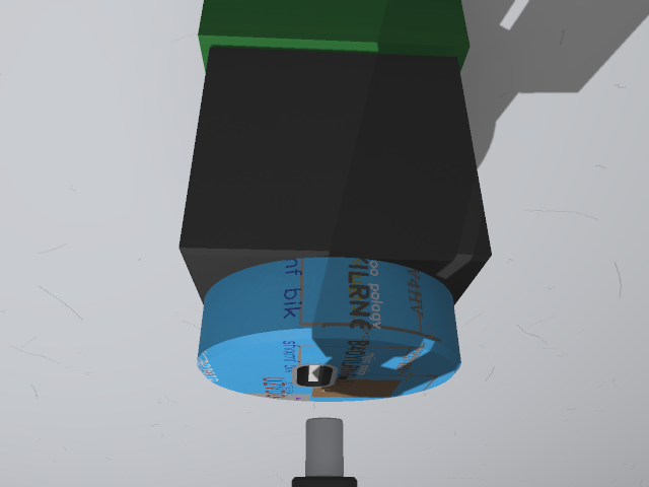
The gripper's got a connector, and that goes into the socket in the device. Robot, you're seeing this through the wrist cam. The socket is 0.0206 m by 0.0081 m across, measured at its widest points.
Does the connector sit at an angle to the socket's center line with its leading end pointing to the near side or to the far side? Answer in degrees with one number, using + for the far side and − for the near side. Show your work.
If it were straight, the connector would be seen about 81° from end-on
It's seen about 83° from end-on
Its rear end leans 83 - 81 = 2° to the far side, so its leading end points to the near side
Final answer: -2
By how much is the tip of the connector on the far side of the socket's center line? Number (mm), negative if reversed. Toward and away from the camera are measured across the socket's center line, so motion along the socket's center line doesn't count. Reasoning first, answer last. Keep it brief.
Leading end at (324, 423), socket at (314, 376)
Gap along the axis ≈ 10.9 mm
Pushed straight in, it lands at (324, 374)
Its miss has a component of 2.5 px to the near side
Scale that way ≈ 1.07 px/mm
Offset = 2.5 / 1.07 = 2.3 mm
Final answer: -2.3
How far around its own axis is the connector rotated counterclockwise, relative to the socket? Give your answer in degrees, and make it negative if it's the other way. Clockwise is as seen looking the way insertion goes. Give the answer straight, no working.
+3
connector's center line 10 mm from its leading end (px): (324, 473)
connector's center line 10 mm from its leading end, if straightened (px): (324, 473)
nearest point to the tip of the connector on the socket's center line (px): (313, 425)
